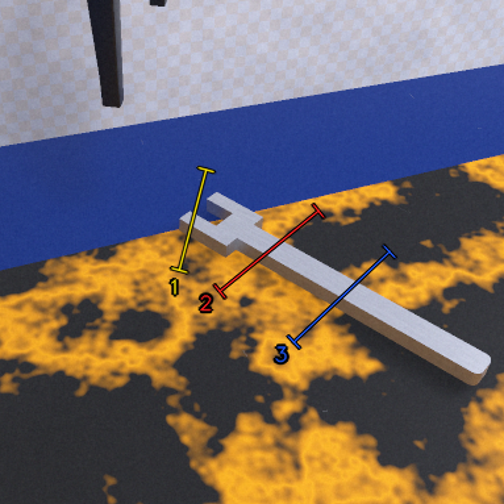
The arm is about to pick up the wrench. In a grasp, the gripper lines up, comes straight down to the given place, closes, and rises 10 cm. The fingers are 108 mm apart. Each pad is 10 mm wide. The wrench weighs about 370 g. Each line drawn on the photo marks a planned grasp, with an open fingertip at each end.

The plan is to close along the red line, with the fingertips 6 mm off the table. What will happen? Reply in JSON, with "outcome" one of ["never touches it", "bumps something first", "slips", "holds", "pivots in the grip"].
{"outcome": "holds"}
